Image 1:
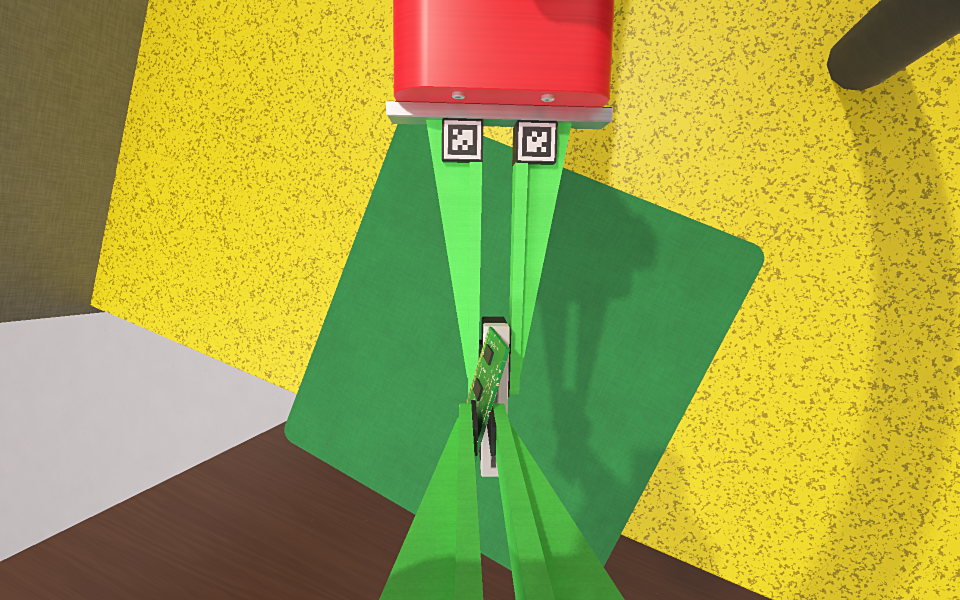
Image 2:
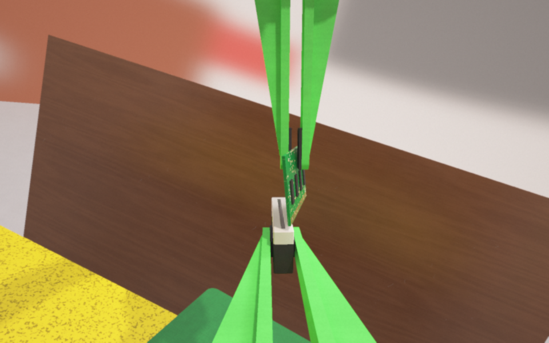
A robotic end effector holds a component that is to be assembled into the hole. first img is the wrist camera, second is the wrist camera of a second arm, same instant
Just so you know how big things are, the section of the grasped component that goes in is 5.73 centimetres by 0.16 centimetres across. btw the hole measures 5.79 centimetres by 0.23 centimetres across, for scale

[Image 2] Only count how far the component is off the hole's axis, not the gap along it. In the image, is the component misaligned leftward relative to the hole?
No
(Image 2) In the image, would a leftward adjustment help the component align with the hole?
Yes
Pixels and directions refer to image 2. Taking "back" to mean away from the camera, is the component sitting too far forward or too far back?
too far forward
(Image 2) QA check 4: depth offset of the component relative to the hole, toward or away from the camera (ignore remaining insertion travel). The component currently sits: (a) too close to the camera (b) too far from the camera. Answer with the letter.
a
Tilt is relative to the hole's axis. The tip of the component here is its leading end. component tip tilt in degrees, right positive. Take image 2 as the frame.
5.6
